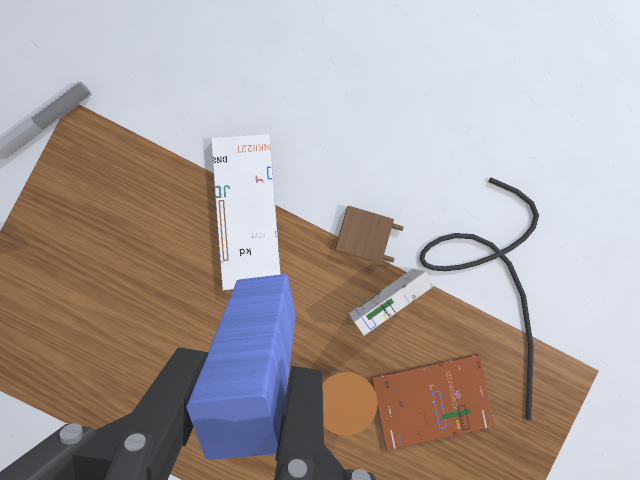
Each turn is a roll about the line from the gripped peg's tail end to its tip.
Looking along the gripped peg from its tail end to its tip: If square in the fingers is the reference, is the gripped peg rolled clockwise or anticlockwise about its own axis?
anticlockwise
